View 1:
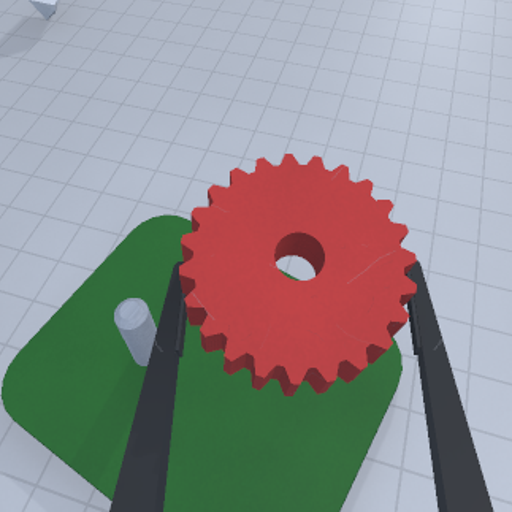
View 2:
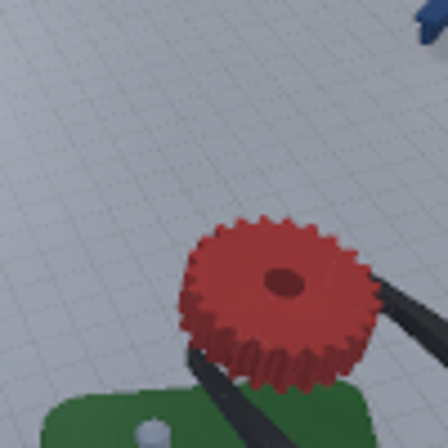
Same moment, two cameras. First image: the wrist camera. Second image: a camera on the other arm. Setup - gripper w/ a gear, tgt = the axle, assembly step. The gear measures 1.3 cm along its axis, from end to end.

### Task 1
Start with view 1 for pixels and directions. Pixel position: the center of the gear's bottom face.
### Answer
[293, 277]

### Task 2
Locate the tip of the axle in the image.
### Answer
[129, 310]

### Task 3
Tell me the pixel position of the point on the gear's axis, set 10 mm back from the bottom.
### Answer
[298, 261]

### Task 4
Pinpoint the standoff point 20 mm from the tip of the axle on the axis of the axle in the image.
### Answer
[109, 266]

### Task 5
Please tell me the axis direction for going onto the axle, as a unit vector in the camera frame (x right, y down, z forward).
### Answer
[0.02, 0.69, 0.73]

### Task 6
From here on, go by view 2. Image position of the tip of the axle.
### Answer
[152, 426]

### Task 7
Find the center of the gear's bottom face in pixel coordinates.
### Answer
[272, 321]

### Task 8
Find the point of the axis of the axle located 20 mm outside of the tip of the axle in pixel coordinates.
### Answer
[148, 366]

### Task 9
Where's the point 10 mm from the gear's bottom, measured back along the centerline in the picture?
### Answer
[281, 292]

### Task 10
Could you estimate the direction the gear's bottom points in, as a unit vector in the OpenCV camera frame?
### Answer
[-0.13, 0.58, 0.80]

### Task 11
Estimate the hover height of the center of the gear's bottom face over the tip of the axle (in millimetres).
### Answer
11.9 mm

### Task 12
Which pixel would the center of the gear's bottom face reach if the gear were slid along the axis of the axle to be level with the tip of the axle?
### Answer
[271, 356]

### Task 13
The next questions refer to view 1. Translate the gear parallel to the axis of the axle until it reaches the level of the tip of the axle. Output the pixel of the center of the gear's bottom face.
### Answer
[293, 302]

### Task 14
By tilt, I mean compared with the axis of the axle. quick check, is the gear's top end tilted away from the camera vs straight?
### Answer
no

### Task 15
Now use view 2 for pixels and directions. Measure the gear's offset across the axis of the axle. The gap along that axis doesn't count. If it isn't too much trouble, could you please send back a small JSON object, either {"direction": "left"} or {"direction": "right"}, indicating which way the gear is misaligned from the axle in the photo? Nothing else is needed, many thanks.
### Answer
{"direction": "right"}

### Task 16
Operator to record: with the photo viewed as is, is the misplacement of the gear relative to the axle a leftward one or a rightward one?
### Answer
Rightward
